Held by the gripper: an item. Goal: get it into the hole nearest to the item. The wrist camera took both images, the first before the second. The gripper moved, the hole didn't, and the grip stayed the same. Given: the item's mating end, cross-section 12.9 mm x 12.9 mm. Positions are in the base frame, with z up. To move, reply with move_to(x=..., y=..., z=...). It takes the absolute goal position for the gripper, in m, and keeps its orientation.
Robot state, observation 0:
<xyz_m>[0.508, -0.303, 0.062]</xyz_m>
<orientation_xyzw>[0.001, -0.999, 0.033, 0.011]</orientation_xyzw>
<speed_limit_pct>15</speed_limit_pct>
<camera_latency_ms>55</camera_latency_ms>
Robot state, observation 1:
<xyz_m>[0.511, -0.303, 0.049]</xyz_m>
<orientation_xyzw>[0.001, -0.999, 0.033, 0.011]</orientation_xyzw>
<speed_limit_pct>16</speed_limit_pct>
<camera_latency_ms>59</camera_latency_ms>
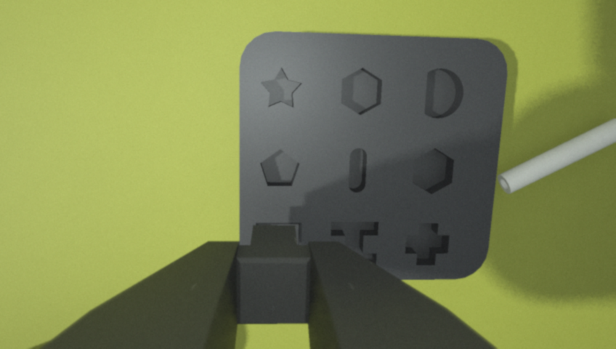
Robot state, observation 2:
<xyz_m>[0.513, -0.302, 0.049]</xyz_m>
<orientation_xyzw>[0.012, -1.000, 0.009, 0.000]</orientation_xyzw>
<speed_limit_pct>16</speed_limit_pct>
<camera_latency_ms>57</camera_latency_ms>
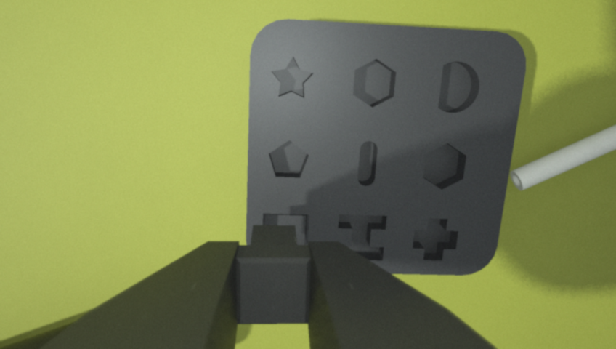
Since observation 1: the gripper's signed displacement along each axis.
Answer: [0.002, 0.001, 0.000]

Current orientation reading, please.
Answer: [0.012, -1.000, 0.009, 0.000]

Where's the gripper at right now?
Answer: [0.513, -0.302, 0.049]
